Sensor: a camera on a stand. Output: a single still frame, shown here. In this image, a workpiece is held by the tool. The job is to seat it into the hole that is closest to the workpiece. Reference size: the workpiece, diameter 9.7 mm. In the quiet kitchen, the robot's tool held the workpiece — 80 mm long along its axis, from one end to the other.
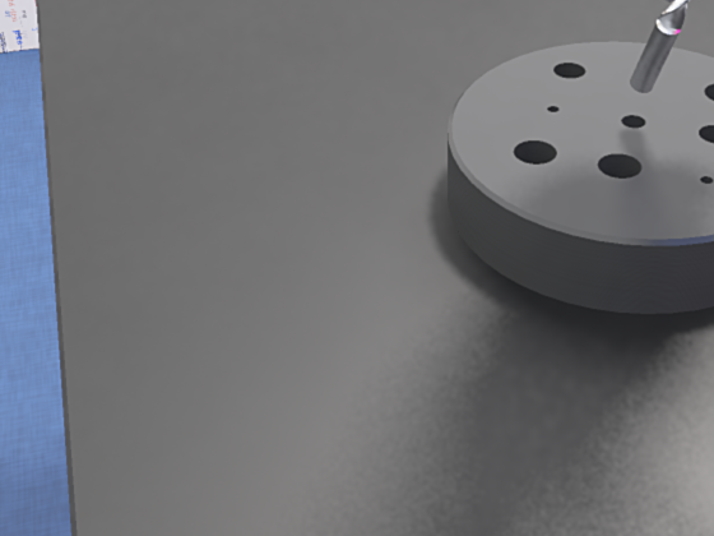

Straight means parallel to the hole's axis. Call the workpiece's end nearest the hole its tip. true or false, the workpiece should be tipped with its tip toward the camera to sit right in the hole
true

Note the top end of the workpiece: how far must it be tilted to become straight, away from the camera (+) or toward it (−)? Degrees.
14°
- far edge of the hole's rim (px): [634, 115]
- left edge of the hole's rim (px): [621, 120]
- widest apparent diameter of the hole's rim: 25 px
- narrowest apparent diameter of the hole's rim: 13 px
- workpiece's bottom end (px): [640, 85]
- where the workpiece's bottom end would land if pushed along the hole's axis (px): [636, 124]
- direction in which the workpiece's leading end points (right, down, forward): [-0.21, 0.62, 0.76]
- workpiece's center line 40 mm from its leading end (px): [673, 15]

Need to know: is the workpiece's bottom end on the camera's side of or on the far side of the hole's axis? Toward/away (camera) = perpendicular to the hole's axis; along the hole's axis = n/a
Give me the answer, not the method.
camera's side

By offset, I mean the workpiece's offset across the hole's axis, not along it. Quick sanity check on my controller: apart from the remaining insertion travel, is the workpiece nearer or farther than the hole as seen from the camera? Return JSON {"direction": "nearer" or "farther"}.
{"direction": "nearer"}
